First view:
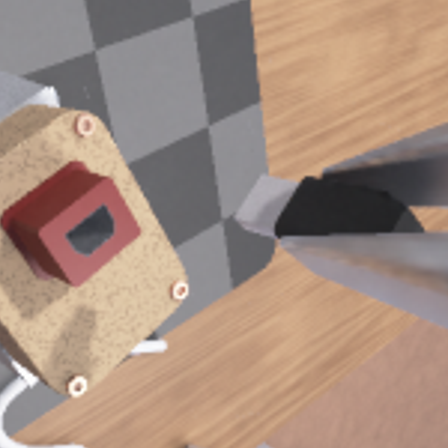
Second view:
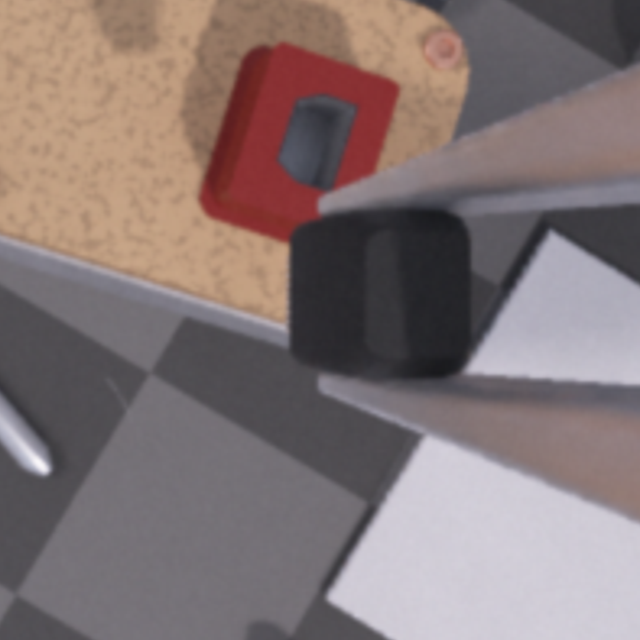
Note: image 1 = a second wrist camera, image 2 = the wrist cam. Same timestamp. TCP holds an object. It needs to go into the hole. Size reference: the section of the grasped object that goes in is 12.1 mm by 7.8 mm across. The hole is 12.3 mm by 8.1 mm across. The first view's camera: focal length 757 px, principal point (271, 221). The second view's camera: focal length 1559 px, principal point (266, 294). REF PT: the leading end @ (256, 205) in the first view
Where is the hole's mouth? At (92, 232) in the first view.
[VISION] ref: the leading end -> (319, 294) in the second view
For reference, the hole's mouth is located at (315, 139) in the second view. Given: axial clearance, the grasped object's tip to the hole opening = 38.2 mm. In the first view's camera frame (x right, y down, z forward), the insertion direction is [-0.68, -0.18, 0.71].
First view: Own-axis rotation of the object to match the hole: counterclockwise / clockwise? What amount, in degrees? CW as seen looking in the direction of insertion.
18 degrees clockwise
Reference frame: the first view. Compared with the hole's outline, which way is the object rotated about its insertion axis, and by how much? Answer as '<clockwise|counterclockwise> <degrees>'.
counterclockwise 18
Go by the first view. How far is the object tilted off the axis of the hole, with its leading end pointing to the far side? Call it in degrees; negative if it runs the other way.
0
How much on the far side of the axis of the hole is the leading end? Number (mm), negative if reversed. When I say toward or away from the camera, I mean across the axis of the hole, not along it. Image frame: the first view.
+14.4
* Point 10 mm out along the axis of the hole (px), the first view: (114, 240)
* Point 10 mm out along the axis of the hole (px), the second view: (331, 132)
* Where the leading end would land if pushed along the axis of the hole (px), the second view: (262, 294)
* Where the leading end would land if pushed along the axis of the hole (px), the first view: (159, 180)
